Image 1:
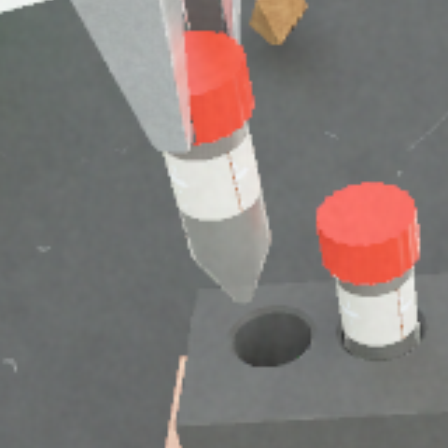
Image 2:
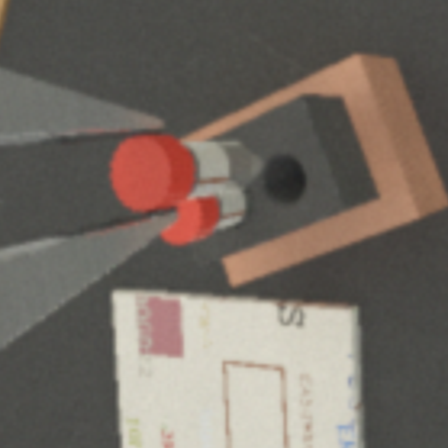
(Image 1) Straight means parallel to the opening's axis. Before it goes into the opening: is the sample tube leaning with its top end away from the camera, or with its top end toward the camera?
toward

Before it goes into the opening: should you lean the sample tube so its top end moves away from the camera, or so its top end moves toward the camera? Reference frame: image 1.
away

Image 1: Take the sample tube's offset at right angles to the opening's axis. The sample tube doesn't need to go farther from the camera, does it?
Yes, it does.

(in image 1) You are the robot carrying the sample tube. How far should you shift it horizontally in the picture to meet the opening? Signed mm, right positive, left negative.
+3.4 mm

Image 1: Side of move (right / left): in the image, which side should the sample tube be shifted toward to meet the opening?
Right
